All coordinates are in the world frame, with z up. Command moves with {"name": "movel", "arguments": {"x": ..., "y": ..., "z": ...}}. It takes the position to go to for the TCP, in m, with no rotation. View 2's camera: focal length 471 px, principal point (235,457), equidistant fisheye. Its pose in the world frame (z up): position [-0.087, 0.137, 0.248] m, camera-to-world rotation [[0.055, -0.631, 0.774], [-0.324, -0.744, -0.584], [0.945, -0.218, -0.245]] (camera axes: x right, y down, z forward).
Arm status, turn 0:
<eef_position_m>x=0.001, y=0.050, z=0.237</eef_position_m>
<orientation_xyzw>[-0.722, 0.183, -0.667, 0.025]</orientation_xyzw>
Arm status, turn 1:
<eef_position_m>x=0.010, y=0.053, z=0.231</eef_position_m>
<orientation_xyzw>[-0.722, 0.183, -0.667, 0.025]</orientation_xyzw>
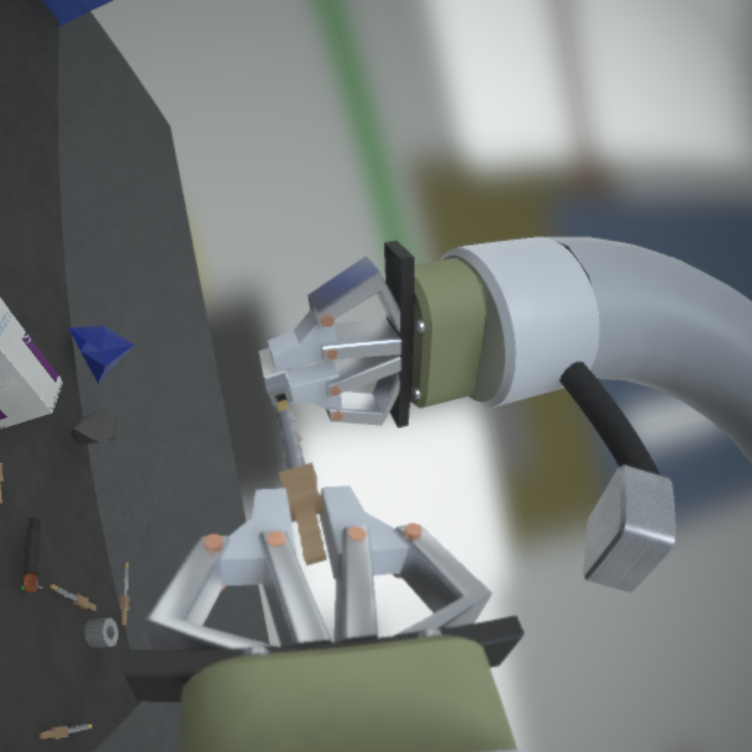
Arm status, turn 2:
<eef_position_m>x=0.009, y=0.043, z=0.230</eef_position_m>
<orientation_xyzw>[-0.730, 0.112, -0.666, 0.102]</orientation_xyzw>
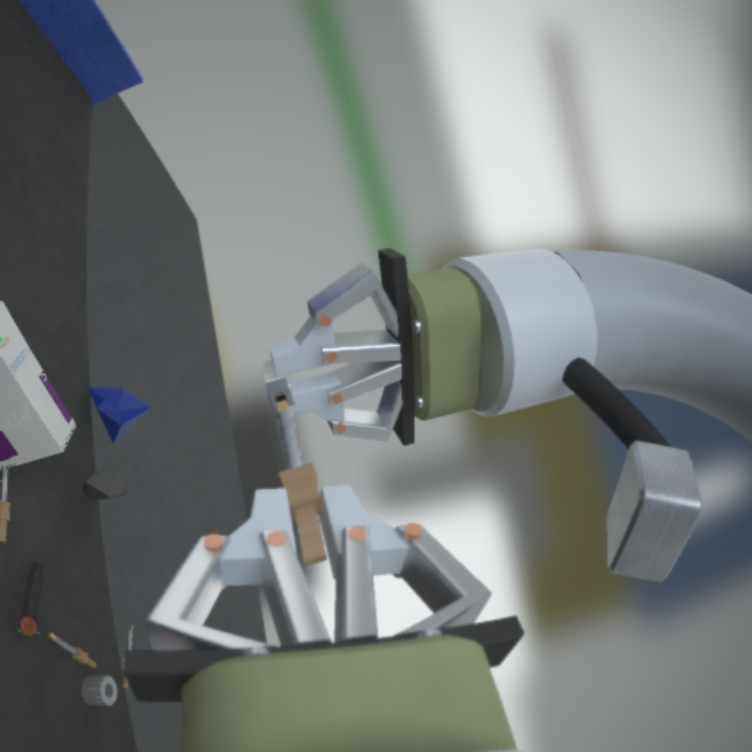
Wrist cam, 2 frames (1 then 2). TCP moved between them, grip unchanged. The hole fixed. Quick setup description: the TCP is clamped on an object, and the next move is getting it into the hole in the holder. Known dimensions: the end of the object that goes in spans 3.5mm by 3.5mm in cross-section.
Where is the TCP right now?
x=0.009, y=0.043, z=0.230
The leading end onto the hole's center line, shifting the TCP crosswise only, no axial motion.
{"name": "movel", "arguments": {"x": 0.009, "y": 0.043, "z": 0.230}}
